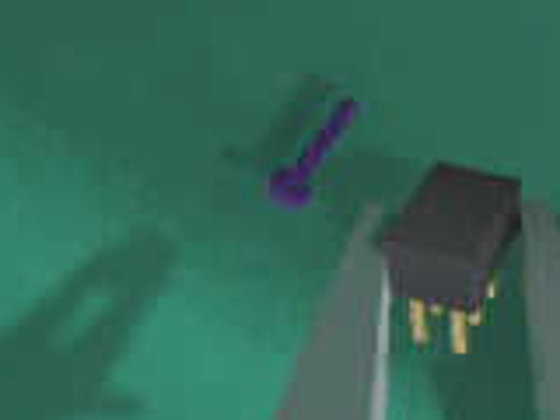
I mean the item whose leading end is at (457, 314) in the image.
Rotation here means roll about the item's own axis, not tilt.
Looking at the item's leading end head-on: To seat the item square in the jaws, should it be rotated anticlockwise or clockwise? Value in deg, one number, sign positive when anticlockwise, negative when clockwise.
-23

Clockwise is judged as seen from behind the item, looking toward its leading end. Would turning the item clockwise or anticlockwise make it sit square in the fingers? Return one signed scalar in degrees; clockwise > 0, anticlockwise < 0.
-23

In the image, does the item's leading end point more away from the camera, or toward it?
away
